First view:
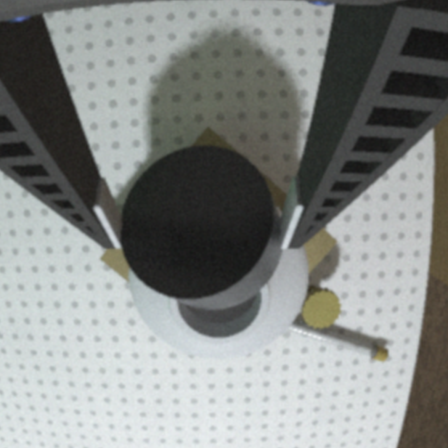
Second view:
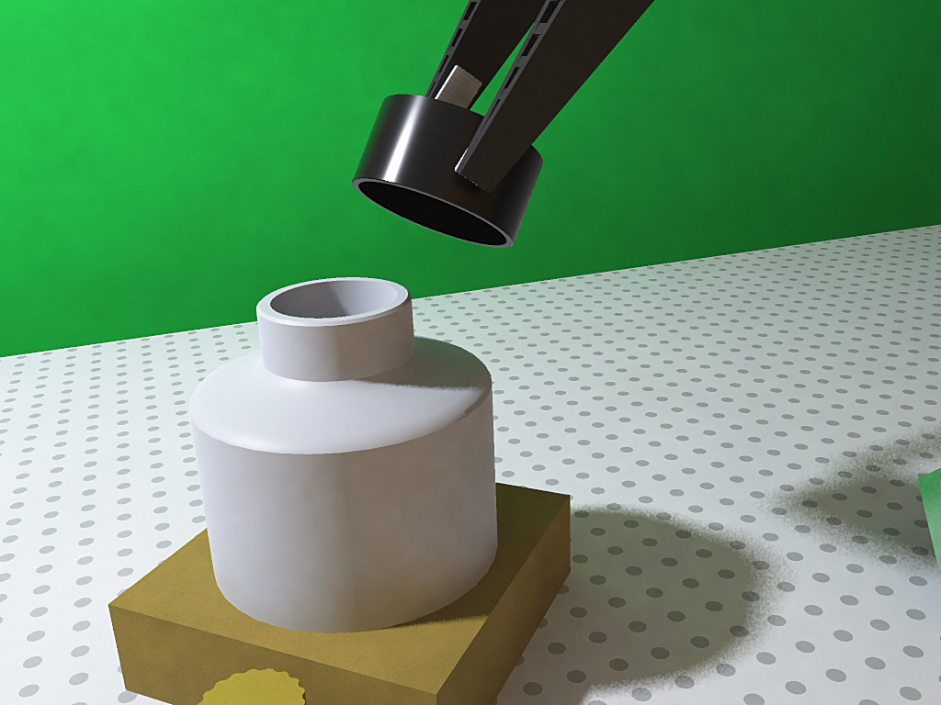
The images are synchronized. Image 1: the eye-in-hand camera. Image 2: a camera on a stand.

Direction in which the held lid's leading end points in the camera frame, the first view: [0.35, 0.28, 0.89]
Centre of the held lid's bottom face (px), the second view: (432, 214)
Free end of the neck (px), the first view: (219, 300)
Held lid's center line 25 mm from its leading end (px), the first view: (194, 220)
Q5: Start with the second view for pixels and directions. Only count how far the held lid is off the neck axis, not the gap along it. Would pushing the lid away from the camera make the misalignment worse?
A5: Yes
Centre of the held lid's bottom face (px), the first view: (214, 240)
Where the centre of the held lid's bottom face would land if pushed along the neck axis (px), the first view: (214, 228)
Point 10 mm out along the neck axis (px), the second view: (331, 267)
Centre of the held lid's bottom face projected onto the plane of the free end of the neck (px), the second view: (436, 283)
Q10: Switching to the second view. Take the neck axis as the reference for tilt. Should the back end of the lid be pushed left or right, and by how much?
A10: Left, 25°
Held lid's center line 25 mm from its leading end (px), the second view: (460, 142)
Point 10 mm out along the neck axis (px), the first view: (219, 308)
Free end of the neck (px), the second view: (334, 298)
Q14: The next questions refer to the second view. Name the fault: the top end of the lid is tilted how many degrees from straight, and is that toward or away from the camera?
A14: 23 degrees away from the camera
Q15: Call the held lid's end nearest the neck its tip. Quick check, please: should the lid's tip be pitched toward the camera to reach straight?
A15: No
